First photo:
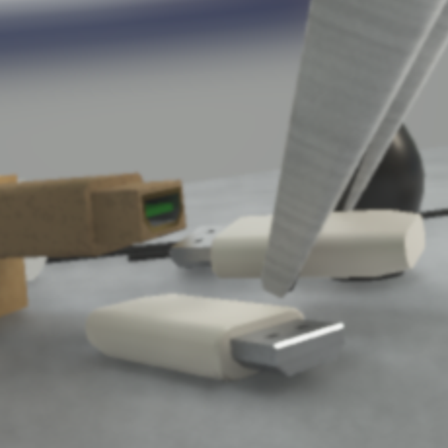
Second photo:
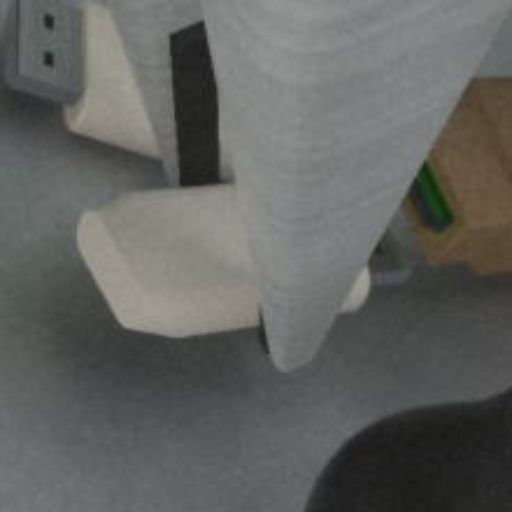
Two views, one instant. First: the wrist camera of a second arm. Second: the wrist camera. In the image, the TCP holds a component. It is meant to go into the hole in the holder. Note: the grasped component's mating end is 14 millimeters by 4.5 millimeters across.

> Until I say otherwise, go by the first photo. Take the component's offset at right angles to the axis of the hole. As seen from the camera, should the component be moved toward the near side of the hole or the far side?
near
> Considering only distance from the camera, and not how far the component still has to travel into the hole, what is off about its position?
It is too far from the camera
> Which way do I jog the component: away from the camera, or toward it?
toward
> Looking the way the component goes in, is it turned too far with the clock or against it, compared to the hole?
Against it
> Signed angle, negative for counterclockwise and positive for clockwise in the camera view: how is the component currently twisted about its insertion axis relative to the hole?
-9°
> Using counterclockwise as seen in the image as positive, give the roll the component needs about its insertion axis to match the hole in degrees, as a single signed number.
-9
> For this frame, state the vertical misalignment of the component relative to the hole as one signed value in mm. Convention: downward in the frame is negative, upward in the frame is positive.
-7.4 mm
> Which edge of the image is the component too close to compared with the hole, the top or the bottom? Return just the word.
bottom
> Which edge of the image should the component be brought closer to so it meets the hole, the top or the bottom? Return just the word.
top
